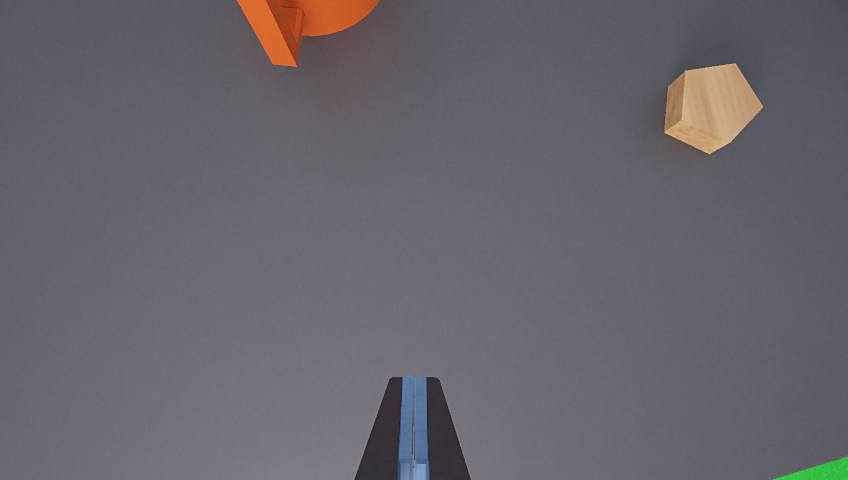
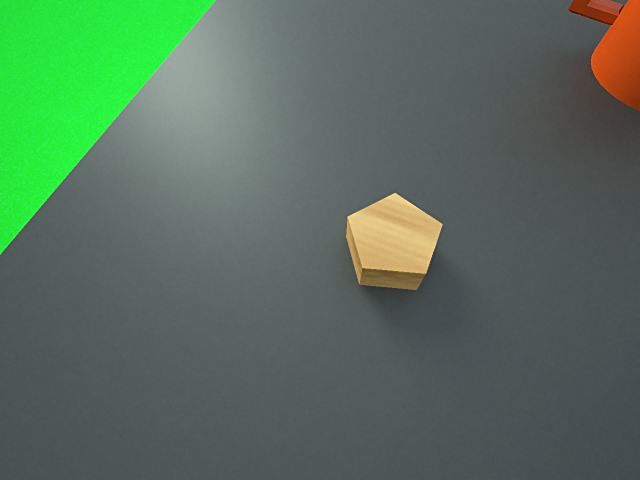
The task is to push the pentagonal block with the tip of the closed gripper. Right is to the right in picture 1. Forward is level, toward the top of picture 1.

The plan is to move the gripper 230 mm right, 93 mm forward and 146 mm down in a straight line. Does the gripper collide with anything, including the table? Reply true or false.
false
